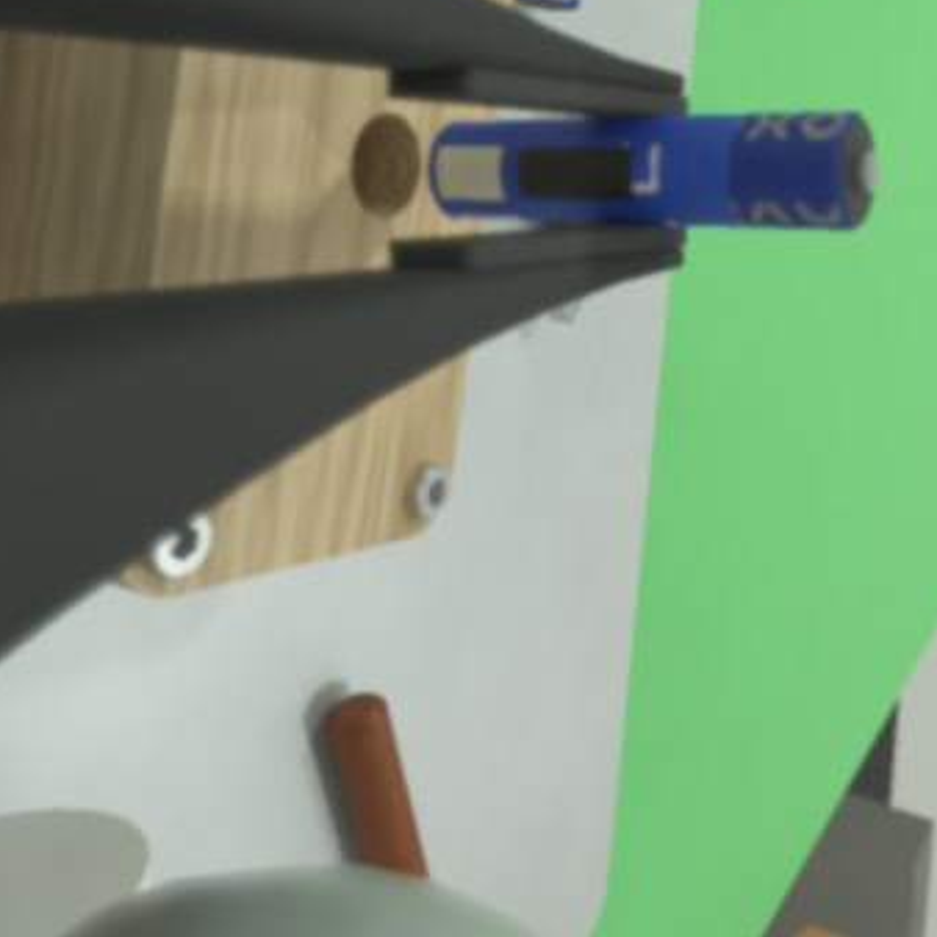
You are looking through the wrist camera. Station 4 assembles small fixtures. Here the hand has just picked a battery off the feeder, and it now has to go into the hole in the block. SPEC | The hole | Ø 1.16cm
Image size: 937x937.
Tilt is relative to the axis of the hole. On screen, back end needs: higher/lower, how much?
Lower, 3.9°
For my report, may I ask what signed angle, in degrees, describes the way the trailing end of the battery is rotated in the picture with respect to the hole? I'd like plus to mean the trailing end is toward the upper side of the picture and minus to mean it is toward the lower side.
+3.9°
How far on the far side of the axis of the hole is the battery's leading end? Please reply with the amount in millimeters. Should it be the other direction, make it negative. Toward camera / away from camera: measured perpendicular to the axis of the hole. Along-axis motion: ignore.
0.3
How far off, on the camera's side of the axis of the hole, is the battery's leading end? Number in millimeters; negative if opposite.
-0.3
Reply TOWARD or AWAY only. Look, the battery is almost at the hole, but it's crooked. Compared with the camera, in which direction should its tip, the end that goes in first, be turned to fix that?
TOWARD
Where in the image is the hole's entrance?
(387, 165)
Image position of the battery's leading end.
(457, 170)
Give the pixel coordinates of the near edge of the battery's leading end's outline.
(425, 168)
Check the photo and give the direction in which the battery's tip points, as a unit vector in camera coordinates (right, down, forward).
[-0.88, -0.03, 0.47]
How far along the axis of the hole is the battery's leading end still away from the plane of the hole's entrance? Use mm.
9.1 mm
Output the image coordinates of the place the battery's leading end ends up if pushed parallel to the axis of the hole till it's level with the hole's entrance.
(389, 164)
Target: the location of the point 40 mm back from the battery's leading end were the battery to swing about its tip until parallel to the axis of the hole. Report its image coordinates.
(820, 202)
